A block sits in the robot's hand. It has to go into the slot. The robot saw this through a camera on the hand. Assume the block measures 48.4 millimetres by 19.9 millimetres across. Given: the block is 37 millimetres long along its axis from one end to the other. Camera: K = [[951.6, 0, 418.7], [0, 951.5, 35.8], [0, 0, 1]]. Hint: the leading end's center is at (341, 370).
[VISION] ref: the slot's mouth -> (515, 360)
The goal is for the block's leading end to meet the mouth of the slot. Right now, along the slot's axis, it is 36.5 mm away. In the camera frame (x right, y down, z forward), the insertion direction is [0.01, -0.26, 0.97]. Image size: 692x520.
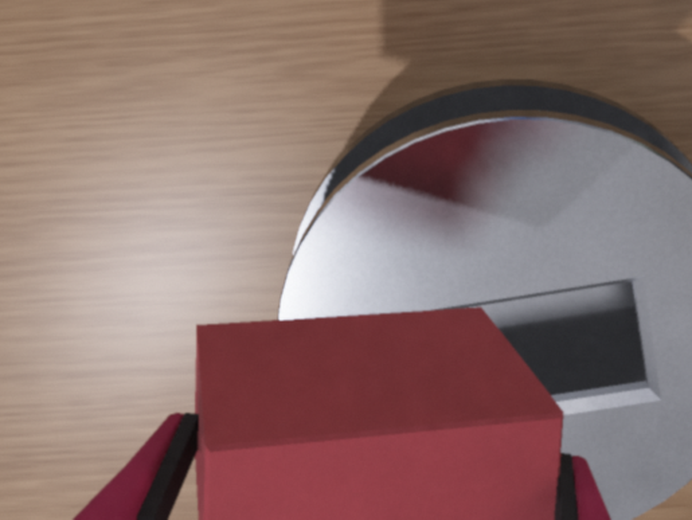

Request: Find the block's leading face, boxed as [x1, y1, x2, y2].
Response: [197, 308, 477, 435]

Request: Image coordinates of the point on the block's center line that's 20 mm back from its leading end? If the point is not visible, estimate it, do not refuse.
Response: (365, 432)

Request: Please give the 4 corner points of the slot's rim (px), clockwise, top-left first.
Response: (377, 327), (635, 286), (650, 393), (400, 431)

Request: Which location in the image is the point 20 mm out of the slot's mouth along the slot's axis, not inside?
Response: (524, 422)

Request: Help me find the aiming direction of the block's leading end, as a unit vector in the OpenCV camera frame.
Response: [-0.26, -0.13, 0.96]

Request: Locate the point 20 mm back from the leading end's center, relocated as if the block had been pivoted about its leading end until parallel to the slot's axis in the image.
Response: (329, 450)

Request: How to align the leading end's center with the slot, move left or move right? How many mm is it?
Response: Right, 32.8 mm

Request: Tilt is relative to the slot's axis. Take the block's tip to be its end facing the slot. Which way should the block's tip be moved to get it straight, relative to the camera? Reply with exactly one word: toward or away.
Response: toward

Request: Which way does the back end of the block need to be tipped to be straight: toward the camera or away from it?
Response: The back end needs to be tipped away from the camera.

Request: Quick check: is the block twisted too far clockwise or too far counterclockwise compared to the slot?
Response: clockwise

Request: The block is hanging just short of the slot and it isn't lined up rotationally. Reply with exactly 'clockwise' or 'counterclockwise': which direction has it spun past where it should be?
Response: clockwise

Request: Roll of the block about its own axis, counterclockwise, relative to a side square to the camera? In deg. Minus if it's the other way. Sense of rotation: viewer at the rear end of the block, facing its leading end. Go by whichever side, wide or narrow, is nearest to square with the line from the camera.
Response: -21

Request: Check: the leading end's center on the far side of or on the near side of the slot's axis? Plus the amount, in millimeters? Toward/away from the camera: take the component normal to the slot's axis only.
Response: Near side, 23.0 mm

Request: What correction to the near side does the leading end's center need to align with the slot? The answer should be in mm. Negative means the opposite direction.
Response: -23.0

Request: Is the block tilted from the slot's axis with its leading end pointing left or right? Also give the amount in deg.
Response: Left, 16°

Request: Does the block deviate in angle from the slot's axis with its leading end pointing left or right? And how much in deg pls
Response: Left, 16°
